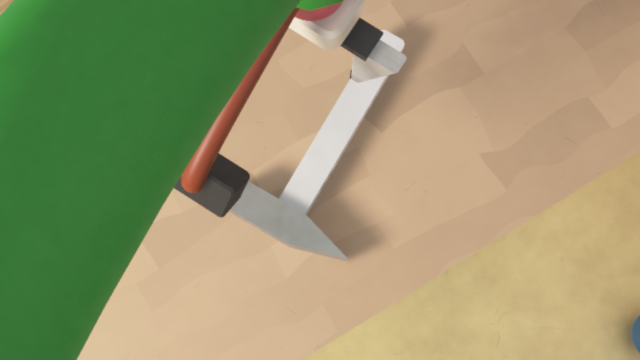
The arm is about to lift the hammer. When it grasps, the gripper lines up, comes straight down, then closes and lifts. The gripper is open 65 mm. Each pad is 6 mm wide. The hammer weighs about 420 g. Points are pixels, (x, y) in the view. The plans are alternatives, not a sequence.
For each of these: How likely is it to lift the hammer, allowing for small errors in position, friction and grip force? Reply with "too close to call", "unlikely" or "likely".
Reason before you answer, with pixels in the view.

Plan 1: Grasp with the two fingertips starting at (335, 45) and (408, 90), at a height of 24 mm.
Way in: clear.
Between the pads: nothing. They close 5 mm short of it.
Answer: unlikely

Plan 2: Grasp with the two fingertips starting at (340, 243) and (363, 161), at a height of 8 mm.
Way in: a finger hits the hammer at (336, 246).
Answer: unlikely
